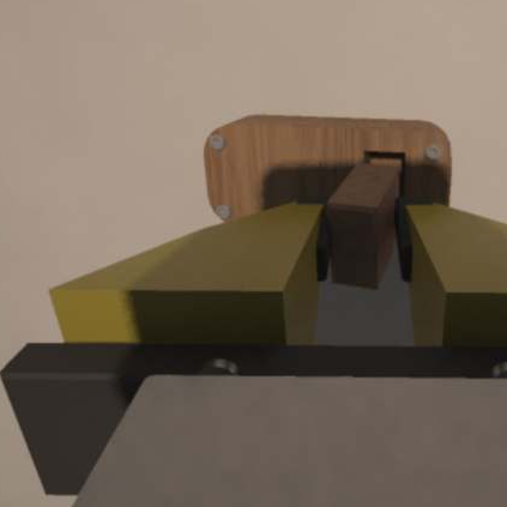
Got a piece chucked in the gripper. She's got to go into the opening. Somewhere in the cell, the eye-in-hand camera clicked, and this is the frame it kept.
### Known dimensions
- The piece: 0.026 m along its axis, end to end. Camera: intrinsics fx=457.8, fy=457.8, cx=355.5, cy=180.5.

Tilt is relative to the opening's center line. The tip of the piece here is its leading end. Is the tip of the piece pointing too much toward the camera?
Yes

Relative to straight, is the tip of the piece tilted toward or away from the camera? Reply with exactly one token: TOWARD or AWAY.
TOWARD

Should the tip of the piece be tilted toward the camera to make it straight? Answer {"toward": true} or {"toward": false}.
{"toward": false}

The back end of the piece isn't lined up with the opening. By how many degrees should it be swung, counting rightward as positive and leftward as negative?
+3°

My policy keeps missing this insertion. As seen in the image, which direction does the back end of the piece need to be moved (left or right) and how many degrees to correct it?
Right, 3 degrees

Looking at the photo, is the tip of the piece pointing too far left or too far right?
It's pointing too far right.
